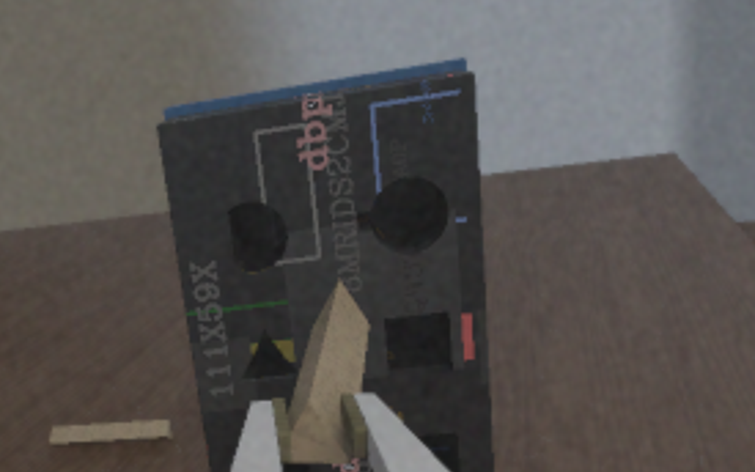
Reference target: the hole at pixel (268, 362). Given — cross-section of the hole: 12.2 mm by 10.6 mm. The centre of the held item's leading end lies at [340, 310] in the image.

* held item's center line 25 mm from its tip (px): [331, 350]
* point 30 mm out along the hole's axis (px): [260, 408]
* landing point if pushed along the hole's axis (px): [339, 302]
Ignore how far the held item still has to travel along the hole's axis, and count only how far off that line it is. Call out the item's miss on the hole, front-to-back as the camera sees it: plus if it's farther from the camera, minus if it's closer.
-13.7 mm
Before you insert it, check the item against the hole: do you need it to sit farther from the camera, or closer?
Farther
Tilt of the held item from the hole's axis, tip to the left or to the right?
right
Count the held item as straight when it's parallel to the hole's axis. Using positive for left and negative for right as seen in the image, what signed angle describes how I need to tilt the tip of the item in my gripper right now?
4.8°
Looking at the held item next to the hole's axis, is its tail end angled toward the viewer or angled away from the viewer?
away
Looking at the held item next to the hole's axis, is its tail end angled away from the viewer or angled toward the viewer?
away
